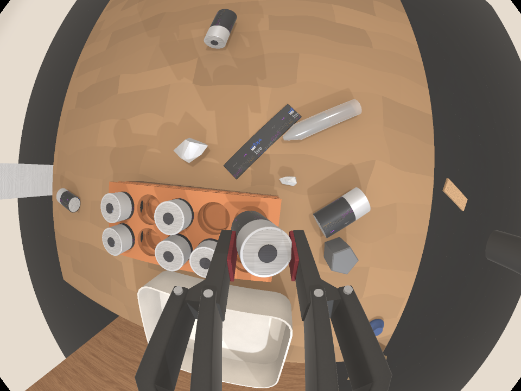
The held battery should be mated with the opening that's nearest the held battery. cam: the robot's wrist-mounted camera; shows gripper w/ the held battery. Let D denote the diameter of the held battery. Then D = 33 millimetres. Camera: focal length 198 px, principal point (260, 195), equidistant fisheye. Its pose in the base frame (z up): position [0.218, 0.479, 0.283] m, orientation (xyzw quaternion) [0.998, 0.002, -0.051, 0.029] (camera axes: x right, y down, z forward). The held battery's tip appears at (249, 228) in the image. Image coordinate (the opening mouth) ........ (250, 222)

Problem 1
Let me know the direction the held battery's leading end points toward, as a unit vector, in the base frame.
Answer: [-0.32, 0.02, -0.95]
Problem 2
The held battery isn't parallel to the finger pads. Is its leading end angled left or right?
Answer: left
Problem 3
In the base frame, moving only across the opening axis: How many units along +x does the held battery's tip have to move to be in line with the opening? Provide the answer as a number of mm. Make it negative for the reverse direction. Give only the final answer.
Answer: -0.2
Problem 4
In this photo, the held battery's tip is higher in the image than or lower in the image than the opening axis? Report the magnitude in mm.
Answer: 0.1 mm lower
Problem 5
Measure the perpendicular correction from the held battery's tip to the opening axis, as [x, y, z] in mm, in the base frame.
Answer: [-0.2, 0.1, 0.0]
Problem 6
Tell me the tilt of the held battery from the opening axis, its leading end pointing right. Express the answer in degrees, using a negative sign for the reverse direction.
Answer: -13
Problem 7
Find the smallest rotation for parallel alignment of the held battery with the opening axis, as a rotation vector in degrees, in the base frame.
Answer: [-1, -13, 0]
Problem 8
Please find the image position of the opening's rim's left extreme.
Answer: (233, 222)
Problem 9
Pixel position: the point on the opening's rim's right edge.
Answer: (267, 222)
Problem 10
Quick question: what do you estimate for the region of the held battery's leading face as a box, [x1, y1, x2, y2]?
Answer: [231, 210, 267, 246]
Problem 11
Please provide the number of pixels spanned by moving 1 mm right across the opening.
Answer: 1.0
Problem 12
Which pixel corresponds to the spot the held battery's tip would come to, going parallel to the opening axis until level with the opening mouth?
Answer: (251, 223)
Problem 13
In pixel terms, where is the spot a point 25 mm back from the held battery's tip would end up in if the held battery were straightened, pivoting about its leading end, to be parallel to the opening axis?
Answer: (247, 236)
